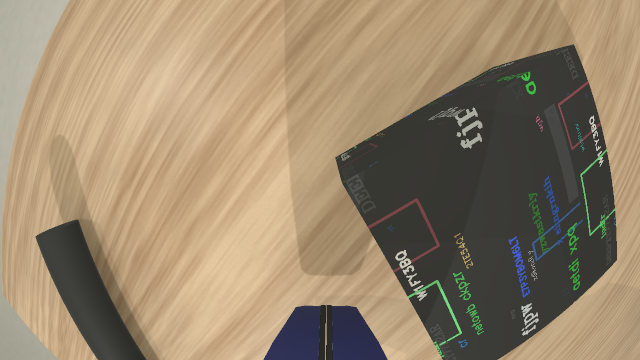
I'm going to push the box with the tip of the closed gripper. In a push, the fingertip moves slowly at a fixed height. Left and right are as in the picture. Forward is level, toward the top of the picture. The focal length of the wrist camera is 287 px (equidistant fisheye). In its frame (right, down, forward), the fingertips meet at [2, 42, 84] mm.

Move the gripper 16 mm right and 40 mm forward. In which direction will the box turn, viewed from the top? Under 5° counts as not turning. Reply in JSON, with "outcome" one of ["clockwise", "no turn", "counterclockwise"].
{"outcome": "clockwise"}

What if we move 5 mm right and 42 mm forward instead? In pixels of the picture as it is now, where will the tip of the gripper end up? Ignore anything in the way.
[347, 183]
